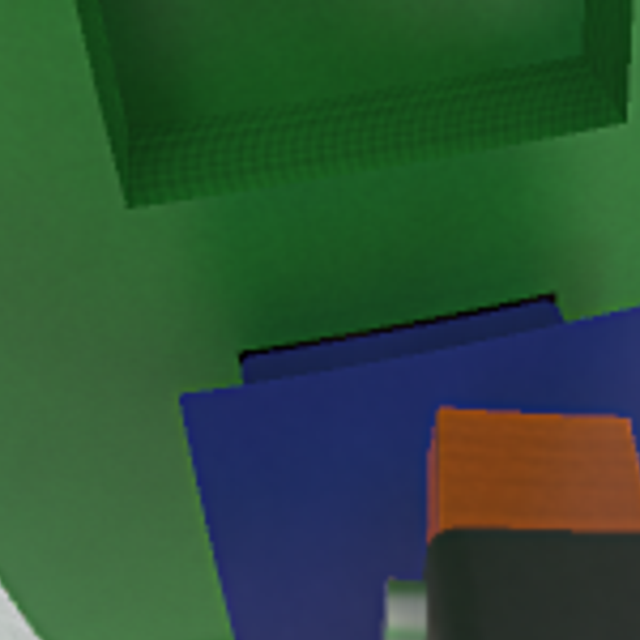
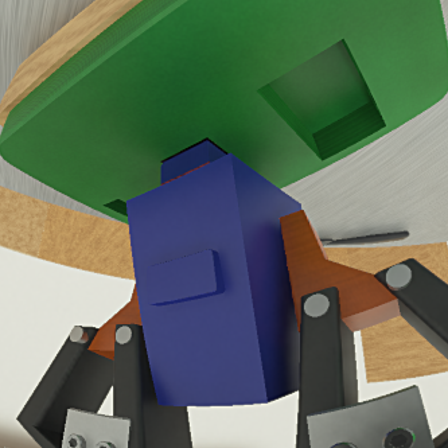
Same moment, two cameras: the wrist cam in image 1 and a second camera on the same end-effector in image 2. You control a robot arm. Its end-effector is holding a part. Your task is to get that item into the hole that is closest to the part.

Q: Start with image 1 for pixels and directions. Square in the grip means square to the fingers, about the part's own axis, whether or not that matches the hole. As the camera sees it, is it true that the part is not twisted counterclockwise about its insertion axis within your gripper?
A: No
